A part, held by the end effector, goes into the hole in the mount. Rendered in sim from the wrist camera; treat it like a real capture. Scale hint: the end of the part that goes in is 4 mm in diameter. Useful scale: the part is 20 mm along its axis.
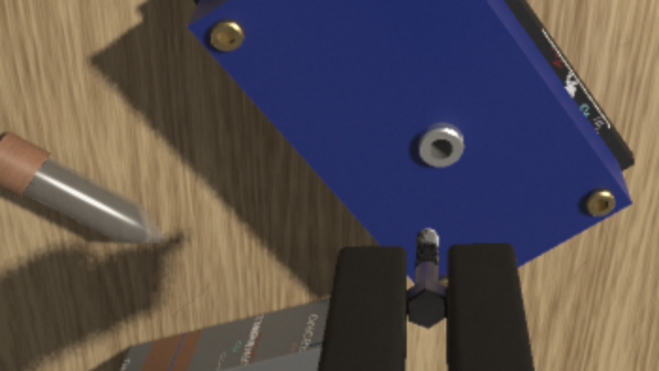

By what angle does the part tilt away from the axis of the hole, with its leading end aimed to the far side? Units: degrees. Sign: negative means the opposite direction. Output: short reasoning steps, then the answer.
If it were straight, the part would be seen about 42° from end-on
It's seen about 31° from end-on
Its back end leans 42 - 31 = 11° to the near side, so its leading end points to the far side
Final answer: 11
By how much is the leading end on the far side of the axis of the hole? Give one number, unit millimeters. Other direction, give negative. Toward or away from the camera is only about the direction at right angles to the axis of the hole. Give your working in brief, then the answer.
Leading end at (427, 238), hole at (440, 149)
Gap along the axis ≈ 25.8 mm
Pushed straight in, it lands at (425, 148)
Its miss has a component of 1.4 px to the near side
Scale that way ≈ 4.07 px/mm
Offset = 1.4 / 4.07 = 0.3 mm
Final answer: -0.3
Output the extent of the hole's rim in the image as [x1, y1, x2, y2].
[428, 139, 453, 159]
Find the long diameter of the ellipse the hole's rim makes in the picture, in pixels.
24
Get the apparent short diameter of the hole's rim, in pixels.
20
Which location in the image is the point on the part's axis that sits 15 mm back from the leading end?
(426, 289)
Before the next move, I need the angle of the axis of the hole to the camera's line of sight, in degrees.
37
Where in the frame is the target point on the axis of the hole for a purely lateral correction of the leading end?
(445, 238)
